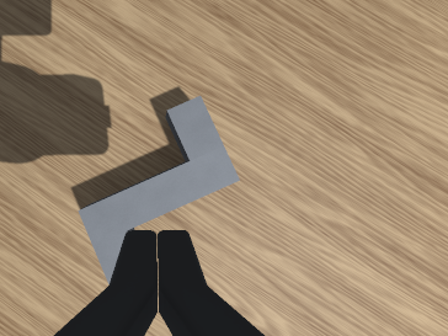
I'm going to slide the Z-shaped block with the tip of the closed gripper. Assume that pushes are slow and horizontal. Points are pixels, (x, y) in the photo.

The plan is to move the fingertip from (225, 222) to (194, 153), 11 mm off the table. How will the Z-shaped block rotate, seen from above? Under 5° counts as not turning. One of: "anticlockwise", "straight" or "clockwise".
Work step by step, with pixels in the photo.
In the photo, it goes mostly up.
The center of mass is at (158, 193).
The push's line passes right of the center of mass.
Pushing up, right of the center of mass, turns it counterclockwise.
Answer: anticlockwise
